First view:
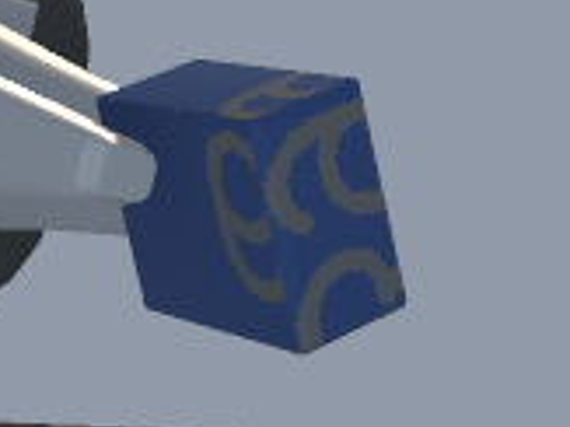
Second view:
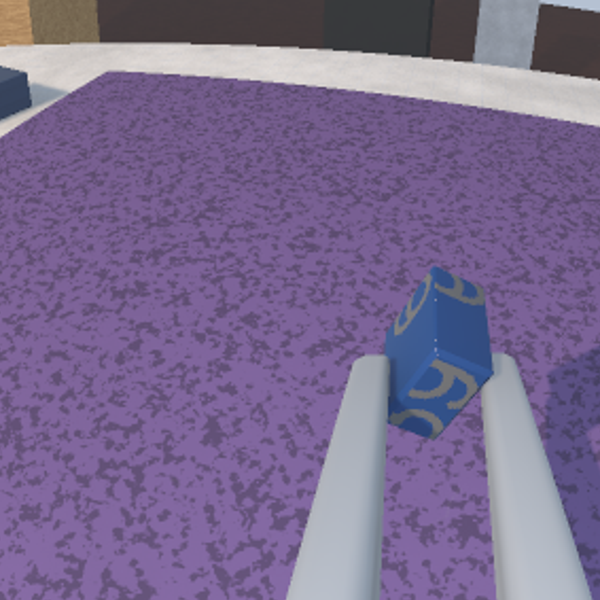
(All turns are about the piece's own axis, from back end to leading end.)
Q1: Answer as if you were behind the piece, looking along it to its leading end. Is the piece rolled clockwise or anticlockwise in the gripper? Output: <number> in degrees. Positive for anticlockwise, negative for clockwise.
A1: -31
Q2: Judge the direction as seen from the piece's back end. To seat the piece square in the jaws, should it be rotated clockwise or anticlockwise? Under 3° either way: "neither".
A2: anticlockwise
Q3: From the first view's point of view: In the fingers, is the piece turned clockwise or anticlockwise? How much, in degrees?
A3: anticlockwise, 31°
